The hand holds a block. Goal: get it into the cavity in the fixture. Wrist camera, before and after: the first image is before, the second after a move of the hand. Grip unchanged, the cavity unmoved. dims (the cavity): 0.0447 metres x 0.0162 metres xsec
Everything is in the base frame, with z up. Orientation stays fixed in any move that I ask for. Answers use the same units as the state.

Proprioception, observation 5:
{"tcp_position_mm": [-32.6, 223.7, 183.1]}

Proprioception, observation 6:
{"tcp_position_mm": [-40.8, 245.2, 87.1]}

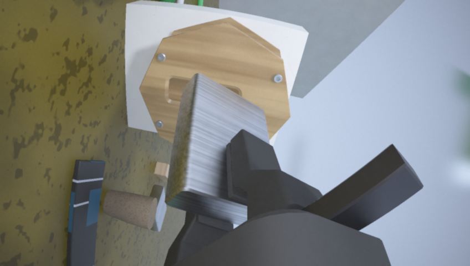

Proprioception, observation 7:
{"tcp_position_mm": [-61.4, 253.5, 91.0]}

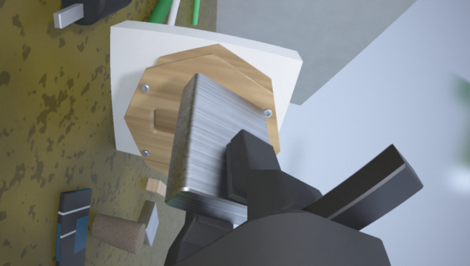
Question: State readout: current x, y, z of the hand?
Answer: [-61.4, 253.5, 91.0]
